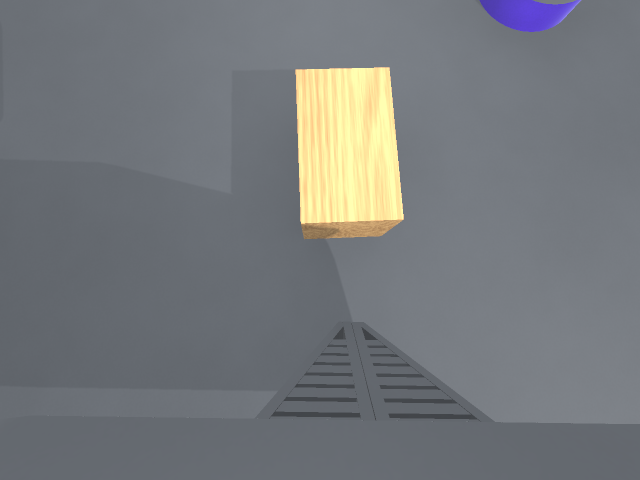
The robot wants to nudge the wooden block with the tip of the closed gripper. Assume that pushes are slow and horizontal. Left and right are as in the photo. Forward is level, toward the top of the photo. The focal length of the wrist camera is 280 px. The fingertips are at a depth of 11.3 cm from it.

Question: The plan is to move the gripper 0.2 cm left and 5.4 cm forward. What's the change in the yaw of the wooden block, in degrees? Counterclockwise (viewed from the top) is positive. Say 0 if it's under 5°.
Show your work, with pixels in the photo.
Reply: The push goes from (350, 333) to (343, 204).
In the photo, it goes mostly up.
The center of mass is at (342, 161). Projected to the push's height, it's at (341, 167).
The push's line passes through the center of mass.
Pushing up, through the center of mass, slides it with almost no turn.
Answer: 0
